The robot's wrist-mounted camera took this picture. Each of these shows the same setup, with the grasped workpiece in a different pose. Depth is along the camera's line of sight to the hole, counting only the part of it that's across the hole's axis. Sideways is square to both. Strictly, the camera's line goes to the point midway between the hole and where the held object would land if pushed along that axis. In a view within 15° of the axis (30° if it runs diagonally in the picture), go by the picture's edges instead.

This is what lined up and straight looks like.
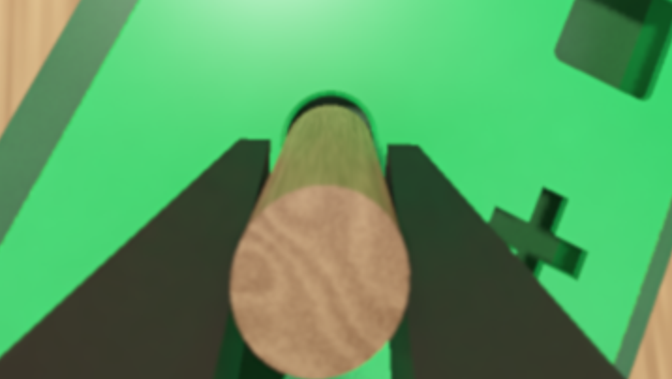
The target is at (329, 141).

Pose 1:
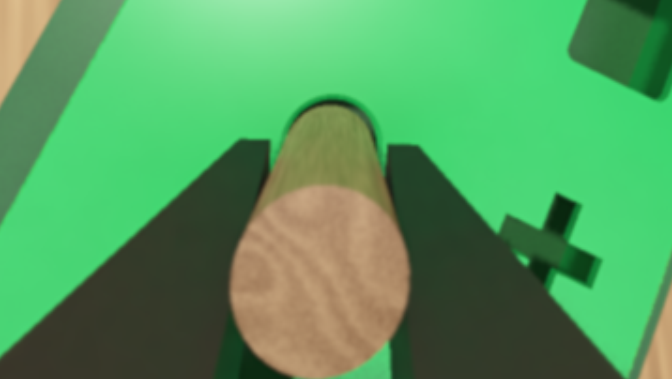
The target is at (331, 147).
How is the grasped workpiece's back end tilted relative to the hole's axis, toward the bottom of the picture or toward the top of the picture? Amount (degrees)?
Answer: Up, 2°

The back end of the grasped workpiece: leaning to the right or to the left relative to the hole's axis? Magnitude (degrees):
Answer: Left, 1°

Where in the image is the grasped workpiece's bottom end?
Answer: (328, 152)

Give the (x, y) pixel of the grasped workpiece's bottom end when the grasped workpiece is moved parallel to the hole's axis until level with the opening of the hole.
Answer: (328, 147)

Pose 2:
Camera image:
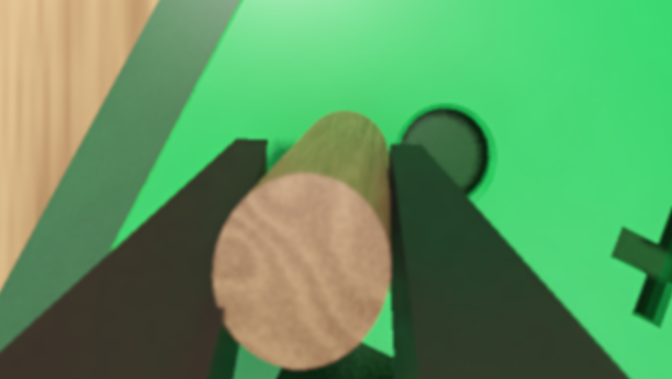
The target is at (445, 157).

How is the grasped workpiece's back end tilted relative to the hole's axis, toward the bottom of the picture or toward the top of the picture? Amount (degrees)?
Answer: Up, 4°

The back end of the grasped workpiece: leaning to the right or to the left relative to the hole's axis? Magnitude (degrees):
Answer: Left, 4°

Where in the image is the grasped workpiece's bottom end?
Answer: (343, 157)

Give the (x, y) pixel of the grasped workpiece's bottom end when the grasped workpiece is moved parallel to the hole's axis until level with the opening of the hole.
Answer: (343, 156)

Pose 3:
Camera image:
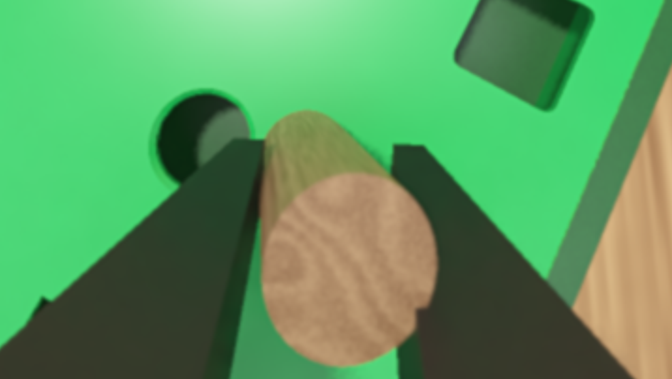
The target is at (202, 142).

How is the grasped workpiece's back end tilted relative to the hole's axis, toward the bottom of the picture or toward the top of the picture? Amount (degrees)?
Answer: Up, 2°

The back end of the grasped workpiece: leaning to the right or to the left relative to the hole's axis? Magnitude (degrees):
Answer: Right, 7°

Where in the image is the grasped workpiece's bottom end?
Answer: (304, 157)

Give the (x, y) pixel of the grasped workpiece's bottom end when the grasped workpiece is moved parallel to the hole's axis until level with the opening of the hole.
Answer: (306, 152)

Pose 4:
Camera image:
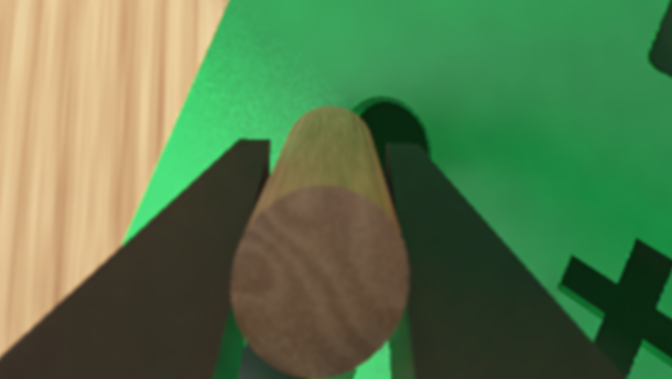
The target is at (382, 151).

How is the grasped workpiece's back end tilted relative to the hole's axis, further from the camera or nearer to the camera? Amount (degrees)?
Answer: Nearer, 30°

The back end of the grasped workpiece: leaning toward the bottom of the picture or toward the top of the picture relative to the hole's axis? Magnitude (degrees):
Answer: Down, 11°

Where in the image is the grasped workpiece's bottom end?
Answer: (328, 152)

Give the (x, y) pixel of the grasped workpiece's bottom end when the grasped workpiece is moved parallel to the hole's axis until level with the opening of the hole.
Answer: (342, 149)

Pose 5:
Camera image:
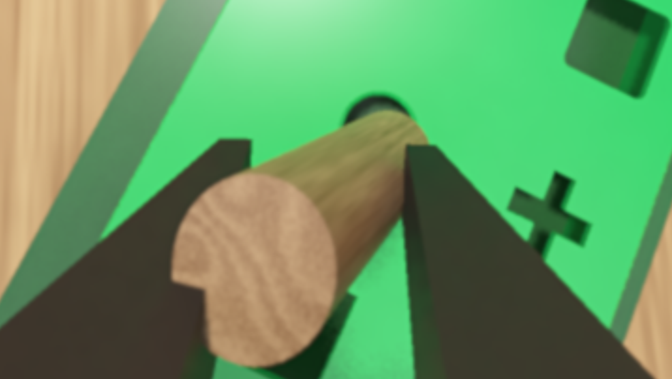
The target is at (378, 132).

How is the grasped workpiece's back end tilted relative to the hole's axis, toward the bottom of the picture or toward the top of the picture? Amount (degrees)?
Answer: Up, 2°

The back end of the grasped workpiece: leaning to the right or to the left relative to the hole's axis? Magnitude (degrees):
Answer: Left, 17°

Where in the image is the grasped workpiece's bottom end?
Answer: (387, 157)

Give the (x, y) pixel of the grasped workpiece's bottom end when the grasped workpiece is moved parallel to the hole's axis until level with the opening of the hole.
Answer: (375, 124)

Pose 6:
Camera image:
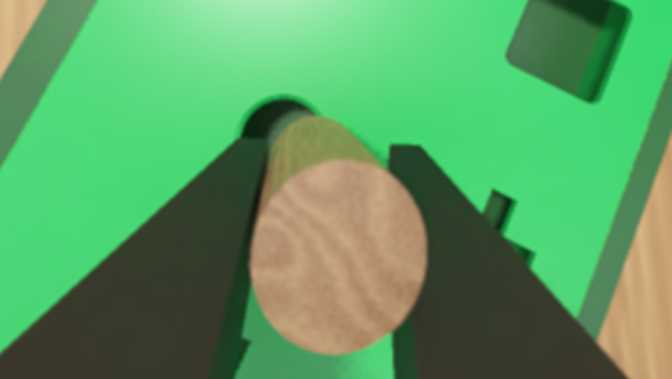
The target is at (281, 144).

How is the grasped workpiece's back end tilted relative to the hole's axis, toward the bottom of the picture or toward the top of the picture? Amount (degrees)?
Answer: Up, 4°

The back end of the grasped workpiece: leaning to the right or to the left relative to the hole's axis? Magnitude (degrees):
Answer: Right, 4°

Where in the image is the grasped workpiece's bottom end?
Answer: (314, 163)

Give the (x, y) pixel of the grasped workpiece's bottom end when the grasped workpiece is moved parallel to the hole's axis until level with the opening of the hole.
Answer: (317, 147)

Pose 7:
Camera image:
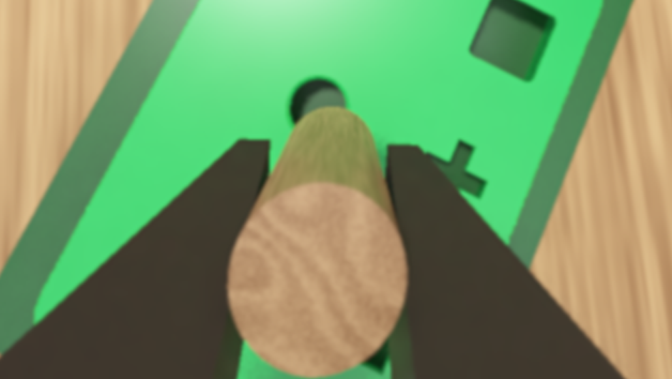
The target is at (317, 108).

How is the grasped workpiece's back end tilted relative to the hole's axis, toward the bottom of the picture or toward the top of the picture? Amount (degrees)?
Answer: 0°

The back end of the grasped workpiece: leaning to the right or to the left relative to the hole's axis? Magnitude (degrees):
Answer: 0°

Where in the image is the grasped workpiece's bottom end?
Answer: (330, 153)

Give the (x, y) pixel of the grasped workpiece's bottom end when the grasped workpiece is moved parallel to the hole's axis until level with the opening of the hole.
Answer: (334, 101)
